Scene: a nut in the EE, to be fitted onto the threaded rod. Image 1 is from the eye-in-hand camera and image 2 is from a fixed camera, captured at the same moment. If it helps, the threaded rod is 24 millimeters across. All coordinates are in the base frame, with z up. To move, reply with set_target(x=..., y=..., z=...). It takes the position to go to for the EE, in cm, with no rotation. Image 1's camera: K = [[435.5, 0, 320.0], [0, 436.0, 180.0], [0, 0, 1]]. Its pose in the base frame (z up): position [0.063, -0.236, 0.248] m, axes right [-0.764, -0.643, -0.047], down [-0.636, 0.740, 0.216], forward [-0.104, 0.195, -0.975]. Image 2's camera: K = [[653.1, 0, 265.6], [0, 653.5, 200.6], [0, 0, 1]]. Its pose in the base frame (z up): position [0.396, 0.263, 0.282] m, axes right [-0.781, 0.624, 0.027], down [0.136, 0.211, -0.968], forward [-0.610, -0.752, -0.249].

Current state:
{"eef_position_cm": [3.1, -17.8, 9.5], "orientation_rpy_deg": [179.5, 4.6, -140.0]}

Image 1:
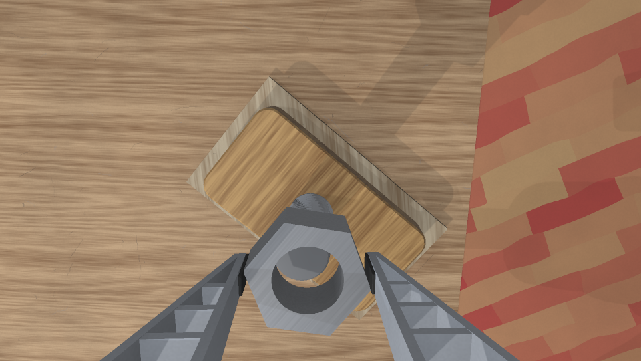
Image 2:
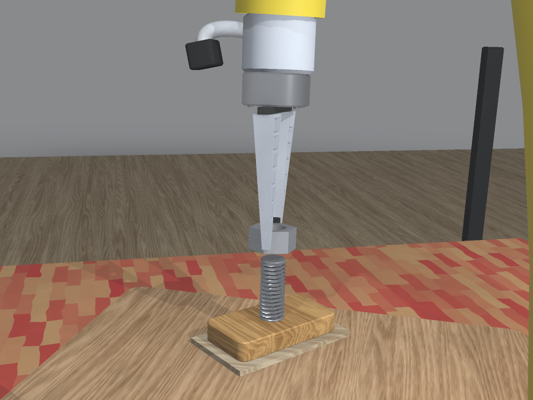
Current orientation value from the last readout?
[179.5, 4.6, -140.0]
